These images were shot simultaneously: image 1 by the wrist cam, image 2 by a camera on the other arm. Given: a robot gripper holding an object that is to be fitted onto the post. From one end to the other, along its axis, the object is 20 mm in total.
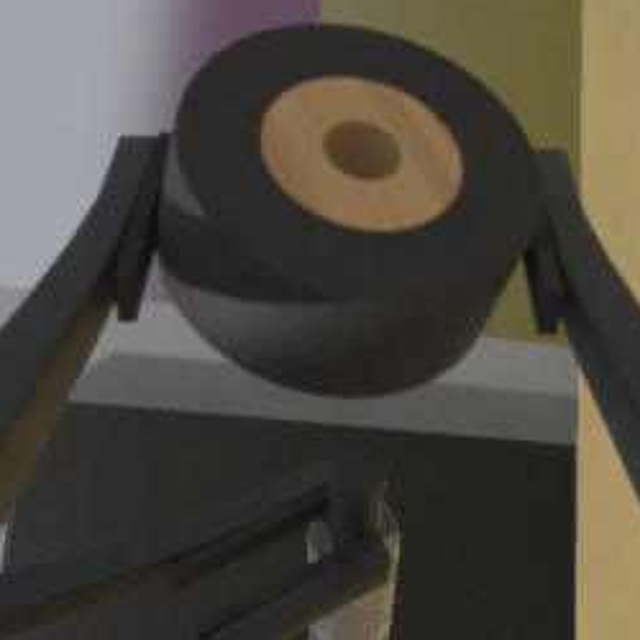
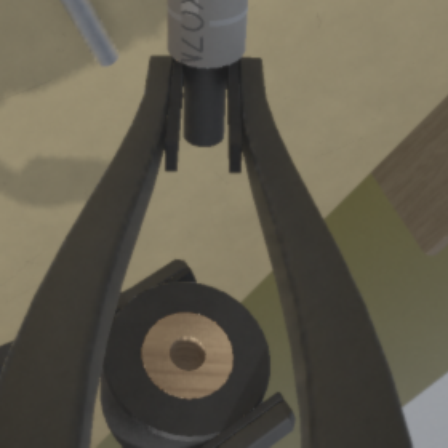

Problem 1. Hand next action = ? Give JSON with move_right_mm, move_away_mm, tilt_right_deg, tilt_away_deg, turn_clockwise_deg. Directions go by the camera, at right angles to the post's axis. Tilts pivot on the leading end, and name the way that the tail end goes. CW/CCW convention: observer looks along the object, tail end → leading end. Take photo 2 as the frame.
{"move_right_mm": 2.6, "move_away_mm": 8.4, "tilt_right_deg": 6, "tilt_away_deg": -10, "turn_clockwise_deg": 0}
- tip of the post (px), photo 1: (358, 468)
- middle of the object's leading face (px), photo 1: (327, 253)
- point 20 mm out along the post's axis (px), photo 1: (362, 404)
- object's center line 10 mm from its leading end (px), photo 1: (344, 203)
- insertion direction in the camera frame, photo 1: [-0.02, 0.70, 0.72]
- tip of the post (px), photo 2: (203, 134)
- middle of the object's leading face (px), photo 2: (187, 353)
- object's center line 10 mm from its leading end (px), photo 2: (183, 371)
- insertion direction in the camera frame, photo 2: [0.02, -0.86, -0.52]
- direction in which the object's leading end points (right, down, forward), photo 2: [0.12, -0.75, -0.65]
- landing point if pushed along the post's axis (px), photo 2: (191, 157)
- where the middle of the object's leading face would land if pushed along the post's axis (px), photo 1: (322, 501)
